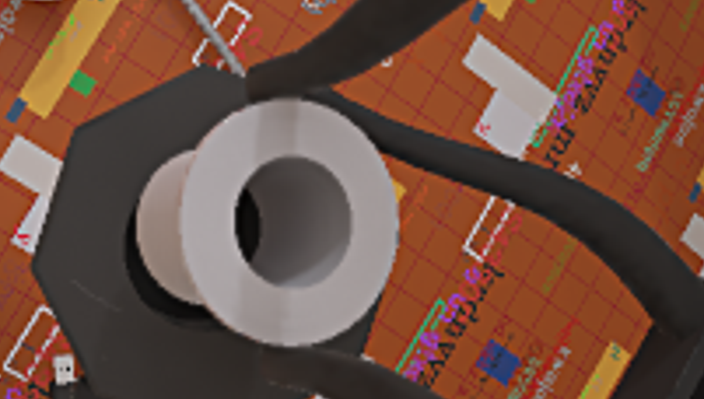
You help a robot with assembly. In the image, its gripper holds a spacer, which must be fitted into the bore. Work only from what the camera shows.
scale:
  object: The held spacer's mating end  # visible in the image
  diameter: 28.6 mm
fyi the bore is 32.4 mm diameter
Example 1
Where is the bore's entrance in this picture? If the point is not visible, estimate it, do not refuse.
x=208, y=247
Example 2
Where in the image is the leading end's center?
x=209, y=226
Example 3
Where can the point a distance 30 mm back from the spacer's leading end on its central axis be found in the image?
x=283, y=223
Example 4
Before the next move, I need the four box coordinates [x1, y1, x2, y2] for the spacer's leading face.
[136, 149, 279, 304]
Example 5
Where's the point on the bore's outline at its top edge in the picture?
x=208, y=163
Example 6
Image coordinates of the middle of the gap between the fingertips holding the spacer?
x=267, y=223
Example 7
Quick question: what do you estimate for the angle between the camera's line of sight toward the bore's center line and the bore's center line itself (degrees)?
7.1°
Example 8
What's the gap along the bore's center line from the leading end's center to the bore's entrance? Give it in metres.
Can't tell exactly when looking along the axis: about 0.000 to 0.014 m. A look from the side would settle it.
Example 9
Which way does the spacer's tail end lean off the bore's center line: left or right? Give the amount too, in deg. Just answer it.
right, 16.1°
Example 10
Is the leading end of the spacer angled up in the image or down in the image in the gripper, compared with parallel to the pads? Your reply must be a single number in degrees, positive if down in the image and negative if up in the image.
0.0
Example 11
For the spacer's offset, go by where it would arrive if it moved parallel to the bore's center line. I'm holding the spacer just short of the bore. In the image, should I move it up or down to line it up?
down
